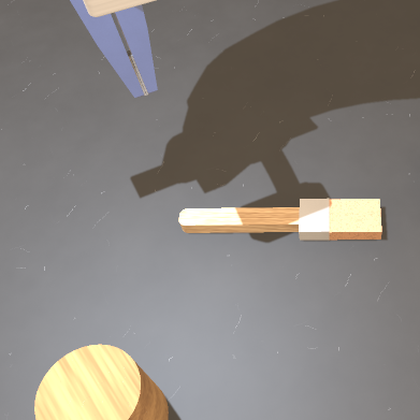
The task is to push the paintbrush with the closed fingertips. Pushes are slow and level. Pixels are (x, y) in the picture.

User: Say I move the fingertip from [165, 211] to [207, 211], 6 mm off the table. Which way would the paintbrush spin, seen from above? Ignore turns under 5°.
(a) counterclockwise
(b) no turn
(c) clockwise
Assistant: b
